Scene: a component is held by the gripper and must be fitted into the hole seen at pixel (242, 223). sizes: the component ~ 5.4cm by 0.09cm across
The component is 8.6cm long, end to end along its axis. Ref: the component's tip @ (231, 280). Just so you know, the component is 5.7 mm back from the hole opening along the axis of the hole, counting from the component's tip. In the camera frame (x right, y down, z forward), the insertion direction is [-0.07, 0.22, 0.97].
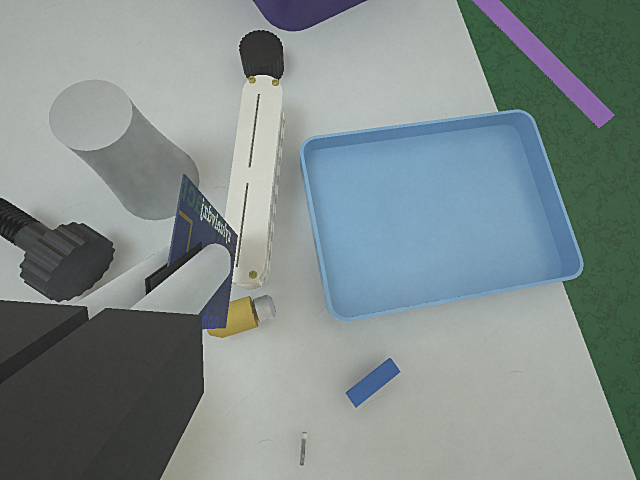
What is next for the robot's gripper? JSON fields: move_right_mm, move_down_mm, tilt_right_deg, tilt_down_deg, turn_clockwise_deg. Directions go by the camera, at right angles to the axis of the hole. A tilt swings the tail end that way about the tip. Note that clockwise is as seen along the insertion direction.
{"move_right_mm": 3.5, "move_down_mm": -36.0, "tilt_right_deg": 3, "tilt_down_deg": 0, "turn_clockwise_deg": 0}
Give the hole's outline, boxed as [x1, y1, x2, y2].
[235, 184, 248, 265]
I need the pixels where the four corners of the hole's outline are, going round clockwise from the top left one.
(246, 184), (248, 184), (238, 265), (235, 265)
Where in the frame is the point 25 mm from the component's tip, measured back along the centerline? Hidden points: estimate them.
(219, 274)
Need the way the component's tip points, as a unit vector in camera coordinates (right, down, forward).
[-0.02, 0.22, 0.97]
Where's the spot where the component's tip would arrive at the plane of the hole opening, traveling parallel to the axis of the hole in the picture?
(233, 281)
